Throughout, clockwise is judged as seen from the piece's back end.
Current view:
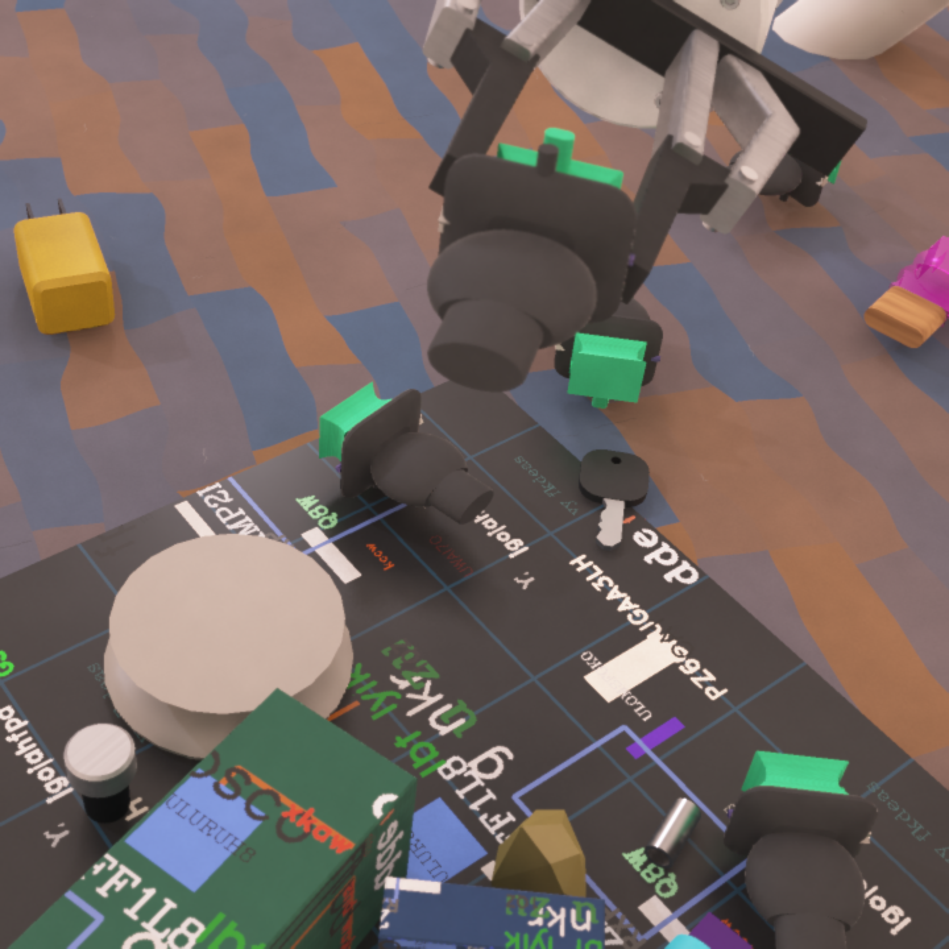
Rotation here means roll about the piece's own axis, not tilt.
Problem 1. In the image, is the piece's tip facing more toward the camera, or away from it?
toward
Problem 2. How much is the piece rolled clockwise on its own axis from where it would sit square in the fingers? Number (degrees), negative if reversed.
20
